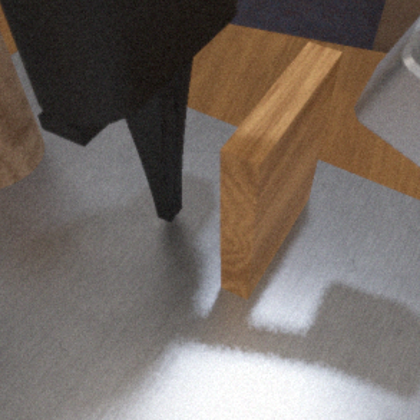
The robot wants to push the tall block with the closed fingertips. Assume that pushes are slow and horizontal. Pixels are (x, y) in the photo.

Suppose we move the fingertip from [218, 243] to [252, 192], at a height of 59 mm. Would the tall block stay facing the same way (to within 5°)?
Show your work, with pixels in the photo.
In the photo, it goes mostly up.
The center of mass is at [276, 179]. Projected to the push's height, it's at [280, 146].
The push's line passes through the center of mass.
Pushing up, through the center of mass, slides it with almost no turn.
Answer: Yes
